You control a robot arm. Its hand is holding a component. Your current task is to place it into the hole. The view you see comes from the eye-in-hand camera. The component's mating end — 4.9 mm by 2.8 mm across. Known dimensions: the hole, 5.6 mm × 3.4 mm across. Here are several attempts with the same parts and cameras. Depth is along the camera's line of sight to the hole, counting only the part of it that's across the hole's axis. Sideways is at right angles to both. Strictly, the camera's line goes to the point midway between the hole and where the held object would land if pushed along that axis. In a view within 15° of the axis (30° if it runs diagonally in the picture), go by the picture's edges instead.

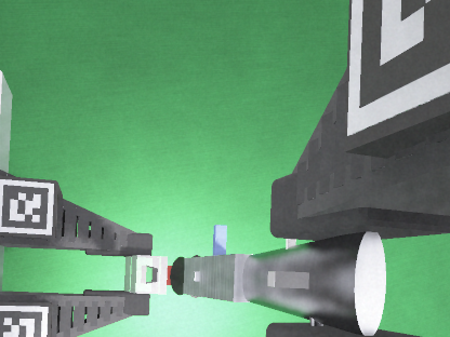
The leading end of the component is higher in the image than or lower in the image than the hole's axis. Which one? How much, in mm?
0.0 mm
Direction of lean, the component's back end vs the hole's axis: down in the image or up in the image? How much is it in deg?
0°
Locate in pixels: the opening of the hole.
[151, 274]
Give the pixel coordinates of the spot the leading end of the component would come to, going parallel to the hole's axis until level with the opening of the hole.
[151, 274]
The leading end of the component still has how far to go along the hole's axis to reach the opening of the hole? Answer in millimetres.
Can't tell exactly when looking along the axis: probably 21 to 38 mm. A side view would help.

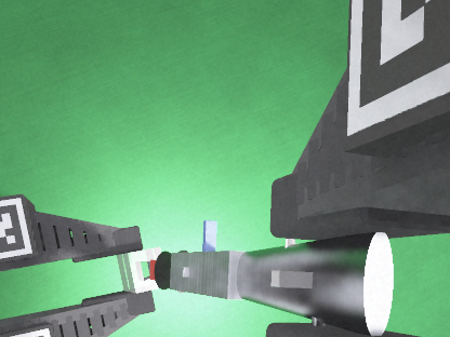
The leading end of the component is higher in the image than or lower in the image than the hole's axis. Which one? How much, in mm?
0.0 mm
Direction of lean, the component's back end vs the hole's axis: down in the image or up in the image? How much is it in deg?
Down, 1°
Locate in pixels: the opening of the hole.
[148, 269]
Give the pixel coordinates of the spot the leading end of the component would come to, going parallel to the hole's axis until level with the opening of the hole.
[143, 269]
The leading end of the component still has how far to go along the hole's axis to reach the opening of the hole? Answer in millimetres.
Can't tell exactly when looking along the axis: probably 11 to 27 mm. A side view would help.

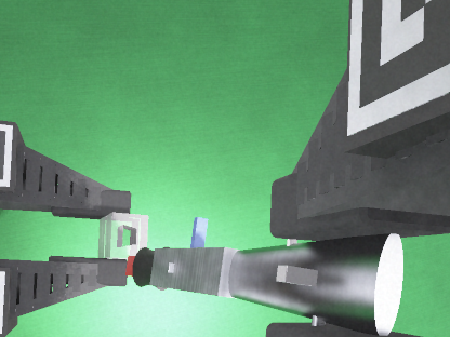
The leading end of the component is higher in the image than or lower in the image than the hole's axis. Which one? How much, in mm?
Lower, 7.7 mm
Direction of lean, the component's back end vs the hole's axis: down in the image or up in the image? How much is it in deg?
Down, 1°
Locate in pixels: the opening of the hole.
[129, 236]
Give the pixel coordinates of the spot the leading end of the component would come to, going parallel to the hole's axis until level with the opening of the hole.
[127, 266]
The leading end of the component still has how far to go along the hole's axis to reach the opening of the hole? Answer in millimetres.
Can't tell exactly when looking along the axis: probably 1 to 16 mm. A side view would help.

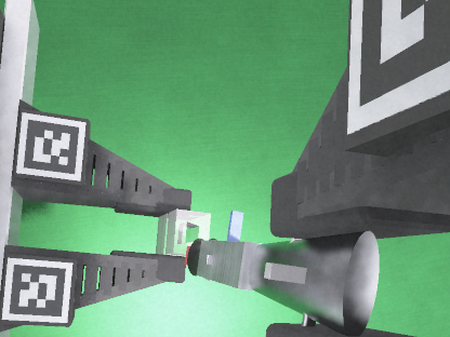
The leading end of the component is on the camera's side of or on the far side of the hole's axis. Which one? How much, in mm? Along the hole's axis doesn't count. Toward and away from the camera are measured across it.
Camera's side, 1.9 mm
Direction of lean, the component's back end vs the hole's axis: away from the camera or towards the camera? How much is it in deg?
Towards, 5°
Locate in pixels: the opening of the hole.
[192, 233]
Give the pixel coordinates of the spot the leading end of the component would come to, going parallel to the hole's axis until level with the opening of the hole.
[189, 256]
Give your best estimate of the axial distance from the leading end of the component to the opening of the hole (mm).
1.5 mm

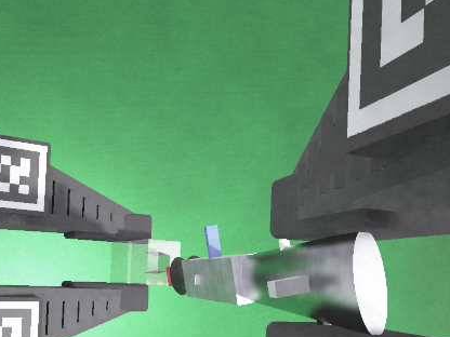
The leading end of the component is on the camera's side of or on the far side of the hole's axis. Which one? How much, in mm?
Far side, 1.8 mm
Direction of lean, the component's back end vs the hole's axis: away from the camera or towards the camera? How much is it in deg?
Towards, 16°
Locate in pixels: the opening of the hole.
[164, 262]
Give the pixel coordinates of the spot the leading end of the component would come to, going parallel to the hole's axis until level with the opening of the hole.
[170, 275]
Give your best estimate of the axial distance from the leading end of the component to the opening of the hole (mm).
1.1 mm

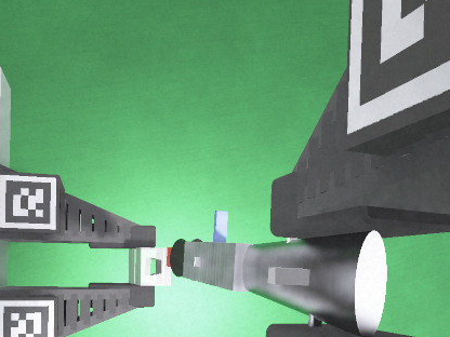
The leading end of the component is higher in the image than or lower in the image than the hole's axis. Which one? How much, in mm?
Higher, 2.8 mm
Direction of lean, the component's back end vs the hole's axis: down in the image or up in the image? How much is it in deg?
Down, 3°
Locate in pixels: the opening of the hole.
[156, 266]
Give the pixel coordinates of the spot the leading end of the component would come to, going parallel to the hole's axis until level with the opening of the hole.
[151, 257]
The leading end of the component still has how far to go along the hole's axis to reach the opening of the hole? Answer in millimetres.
Can't tell exactly when looking along the axis: probably 21 to 38 mm. A side view would help.

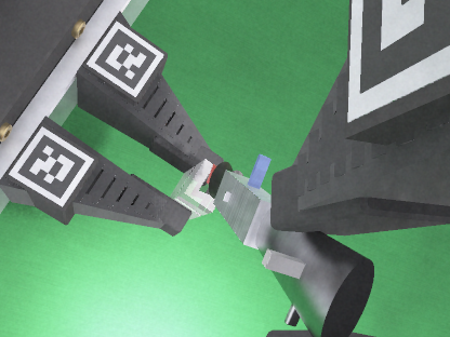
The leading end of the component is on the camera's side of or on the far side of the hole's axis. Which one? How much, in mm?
Camera's side, 1.0 mm
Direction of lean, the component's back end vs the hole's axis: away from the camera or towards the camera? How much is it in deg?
Towards, 17°
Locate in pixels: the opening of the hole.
[208, 185]
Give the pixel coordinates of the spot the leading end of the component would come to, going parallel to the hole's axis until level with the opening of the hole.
[202, 181]
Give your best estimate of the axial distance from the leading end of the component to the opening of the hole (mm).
10.4 mm

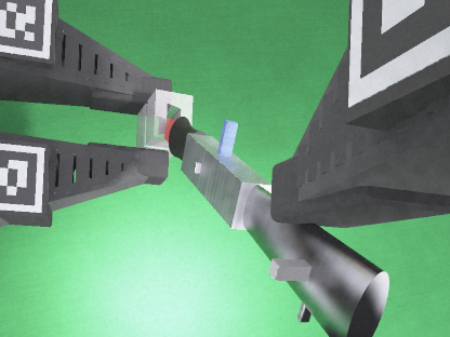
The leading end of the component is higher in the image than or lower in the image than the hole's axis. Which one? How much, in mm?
Lower, 3.5 mm
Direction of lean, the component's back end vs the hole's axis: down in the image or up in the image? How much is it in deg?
Down, 27°
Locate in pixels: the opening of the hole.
[173, 115]
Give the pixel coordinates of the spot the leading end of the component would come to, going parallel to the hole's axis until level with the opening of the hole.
[169, 129]
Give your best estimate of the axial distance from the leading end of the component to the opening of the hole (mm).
1.2 mm
